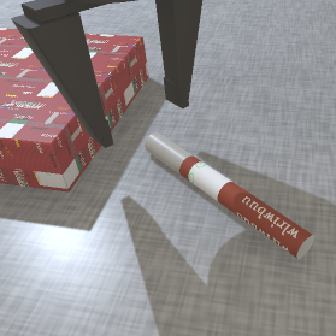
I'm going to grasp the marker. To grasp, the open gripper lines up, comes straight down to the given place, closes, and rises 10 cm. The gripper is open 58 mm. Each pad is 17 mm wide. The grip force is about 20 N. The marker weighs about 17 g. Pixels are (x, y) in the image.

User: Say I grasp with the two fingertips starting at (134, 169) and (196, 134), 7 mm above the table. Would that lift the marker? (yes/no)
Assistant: yes
